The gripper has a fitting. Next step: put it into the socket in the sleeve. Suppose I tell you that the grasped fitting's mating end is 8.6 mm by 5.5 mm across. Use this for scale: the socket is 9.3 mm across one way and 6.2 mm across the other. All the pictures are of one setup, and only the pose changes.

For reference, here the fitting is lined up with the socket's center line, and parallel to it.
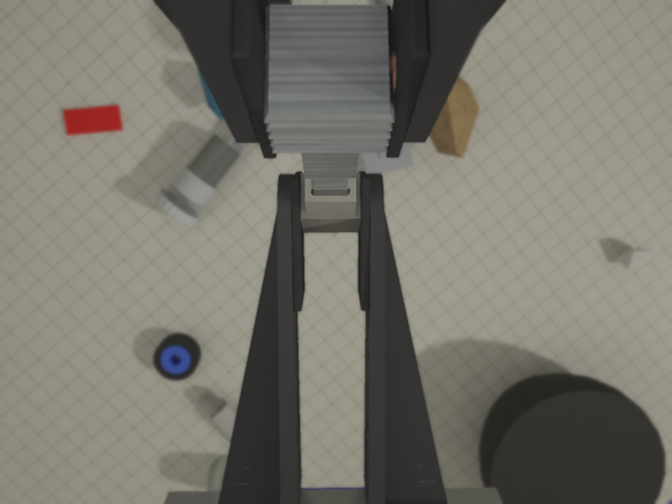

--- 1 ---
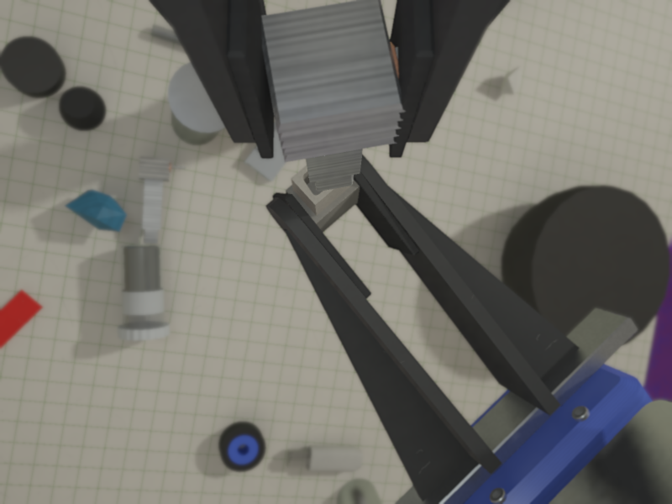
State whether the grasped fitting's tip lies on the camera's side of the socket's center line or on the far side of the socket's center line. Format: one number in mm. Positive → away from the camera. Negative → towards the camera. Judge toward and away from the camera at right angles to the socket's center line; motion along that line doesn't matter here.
-2.6

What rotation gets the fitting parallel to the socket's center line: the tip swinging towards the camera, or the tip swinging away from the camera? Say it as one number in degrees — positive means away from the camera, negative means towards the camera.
-0.3

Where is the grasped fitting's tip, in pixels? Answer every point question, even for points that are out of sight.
(332, 177)

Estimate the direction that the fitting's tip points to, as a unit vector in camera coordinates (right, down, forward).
[0.00, 0.19, 0.98]

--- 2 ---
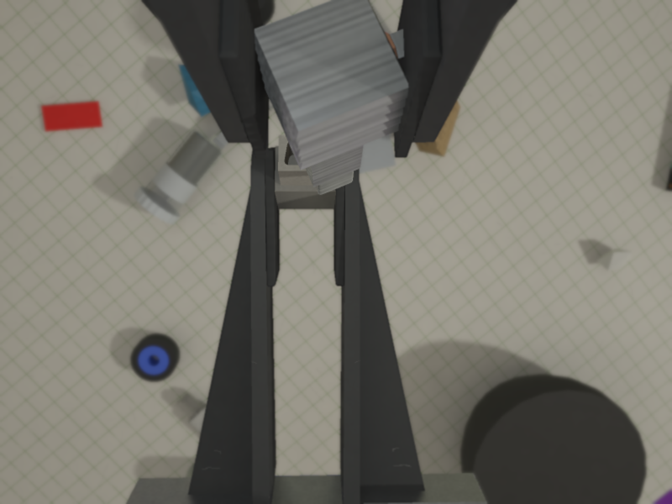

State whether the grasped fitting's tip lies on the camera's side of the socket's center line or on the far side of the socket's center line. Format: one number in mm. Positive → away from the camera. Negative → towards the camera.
-6.4

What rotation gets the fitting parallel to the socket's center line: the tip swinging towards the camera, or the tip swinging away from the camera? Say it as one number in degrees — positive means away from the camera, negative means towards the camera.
-1.4

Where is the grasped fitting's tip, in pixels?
(331, 178)

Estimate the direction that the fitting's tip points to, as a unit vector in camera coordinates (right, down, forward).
[-0.01, 0.20, 0.98]

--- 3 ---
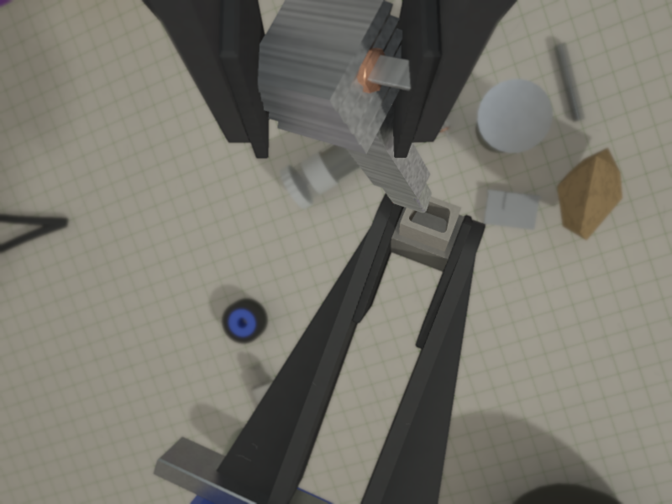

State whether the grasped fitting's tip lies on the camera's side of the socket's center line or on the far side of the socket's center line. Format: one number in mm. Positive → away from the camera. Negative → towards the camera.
0.5

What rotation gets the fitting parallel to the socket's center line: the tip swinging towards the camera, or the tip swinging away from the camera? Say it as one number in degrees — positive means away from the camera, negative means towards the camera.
4.3

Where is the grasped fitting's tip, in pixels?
(413, 198)

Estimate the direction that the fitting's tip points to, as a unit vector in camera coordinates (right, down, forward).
[0.39, 0.35, 0.85]

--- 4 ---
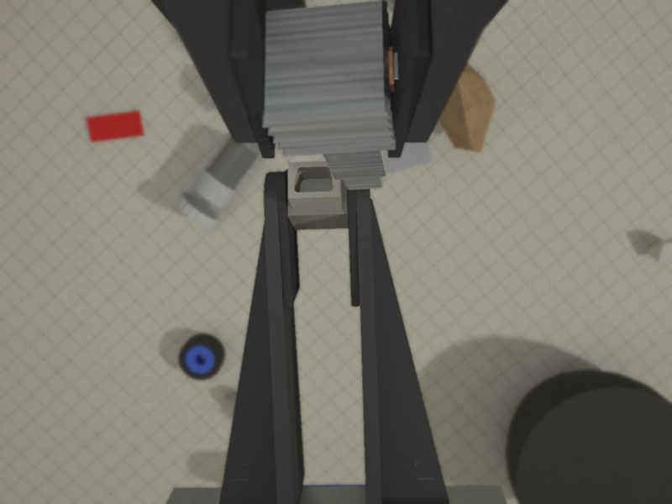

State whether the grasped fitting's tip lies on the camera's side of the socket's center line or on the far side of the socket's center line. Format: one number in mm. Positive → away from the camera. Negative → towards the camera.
-3.0

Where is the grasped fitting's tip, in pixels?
(365, 178)

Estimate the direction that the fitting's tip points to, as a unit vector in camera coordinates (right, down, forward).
[0.15, 0.19, 0.97]

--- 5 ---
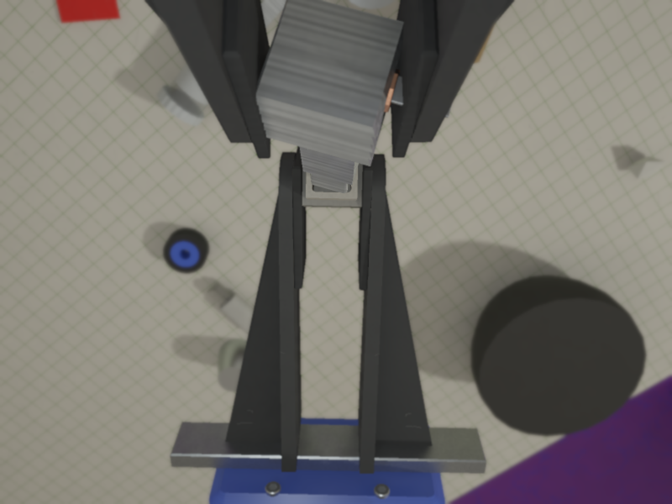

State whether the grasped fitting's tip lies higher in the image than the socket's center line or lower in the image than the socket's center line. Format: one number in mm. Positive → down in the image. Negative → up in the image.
0.1

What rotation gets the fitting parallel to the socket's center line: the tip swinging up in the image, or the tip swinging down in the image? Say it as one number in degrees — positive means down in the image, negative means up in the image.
-14.1

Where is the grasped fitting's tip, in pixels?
(331, 178)

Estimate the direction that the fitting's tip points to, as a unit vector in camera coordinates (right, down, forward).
[-0.01, 0.20, 0.98]

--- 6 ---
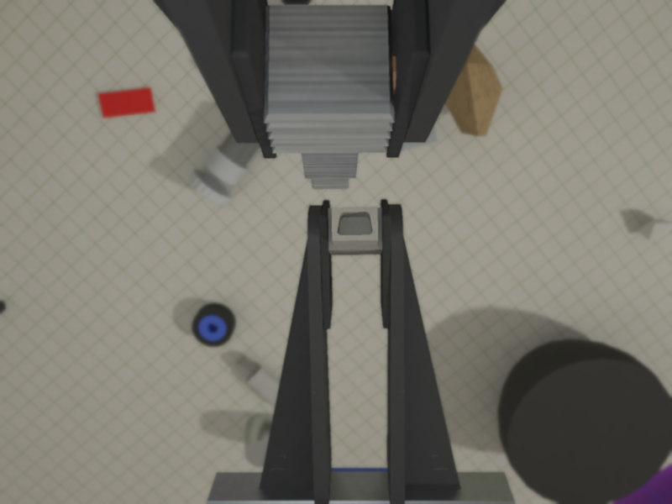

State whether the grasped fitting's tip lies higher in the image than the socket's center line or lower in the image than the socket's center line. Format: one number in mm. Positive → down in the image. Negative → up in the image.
-7.4

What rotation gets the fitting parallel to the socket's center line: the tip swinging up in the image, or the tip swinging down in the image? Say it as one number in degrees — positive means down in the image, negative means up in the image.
-5.7

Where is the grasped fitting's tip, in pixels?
(330, 178)

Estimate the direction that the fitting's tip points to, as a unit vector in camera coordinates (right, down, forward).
[-0.01, 0.20, 0.98]

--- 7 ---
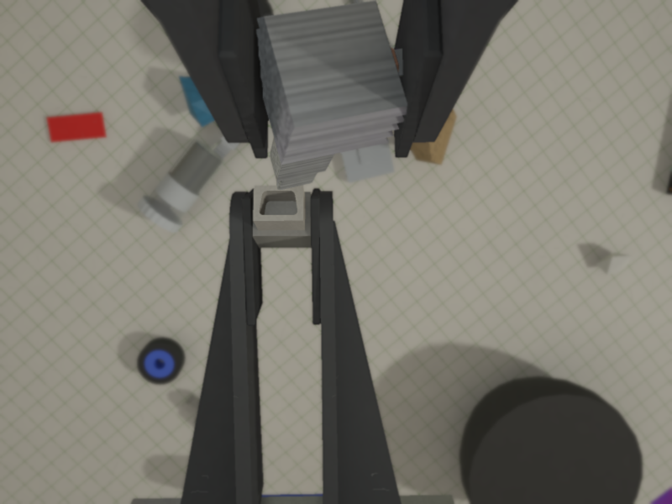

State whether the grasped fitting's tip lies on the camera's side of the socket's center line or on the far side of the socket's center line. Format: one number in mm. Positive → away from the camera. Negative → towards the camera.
2.5

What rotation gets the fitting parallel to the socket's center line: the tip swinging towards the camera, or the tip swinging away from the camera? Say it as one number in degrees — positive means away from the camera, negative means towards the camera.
-3.5

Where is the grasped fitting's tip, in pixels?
(292, 175)

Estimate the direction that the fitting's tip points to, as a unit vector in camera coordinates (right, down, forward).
[-0.19, 0.18, 0.96]
